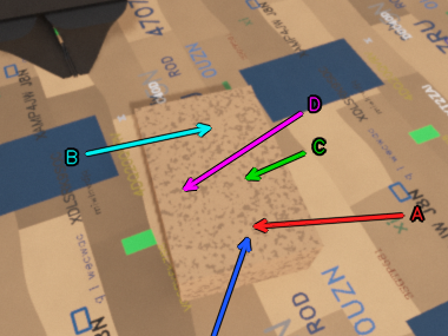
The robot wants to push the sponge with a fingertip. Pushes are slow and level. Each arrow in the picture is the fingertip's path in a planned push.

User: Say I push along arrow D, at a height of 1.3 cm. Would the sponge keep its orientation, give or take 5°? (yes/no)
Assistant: no
